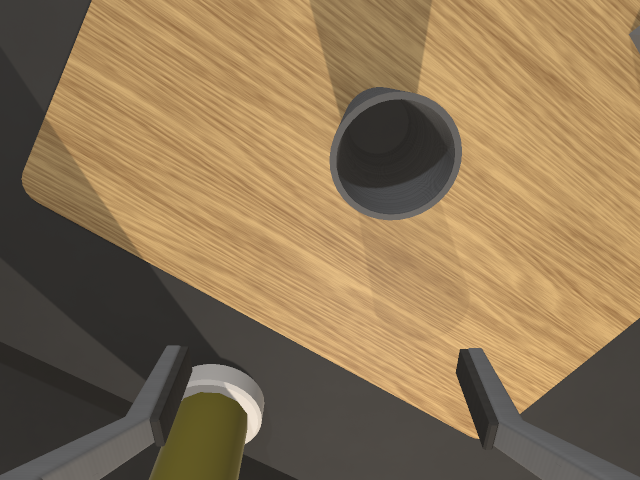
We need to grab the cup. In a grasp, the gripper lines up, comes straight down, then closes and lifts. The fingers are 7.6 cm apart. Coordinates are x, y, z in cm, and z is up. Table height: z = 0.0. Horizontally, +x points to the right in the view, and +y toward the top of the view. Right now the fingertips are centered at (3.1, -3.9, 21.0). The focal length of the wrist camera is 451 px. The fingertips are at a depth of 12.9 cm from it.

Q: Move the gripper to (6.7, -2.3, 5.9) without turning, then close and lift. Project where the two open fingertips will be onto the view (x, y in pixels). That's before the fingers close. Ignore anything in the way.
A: (320, 154) and (454, 154)

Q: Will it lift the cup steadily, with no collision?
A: Yes
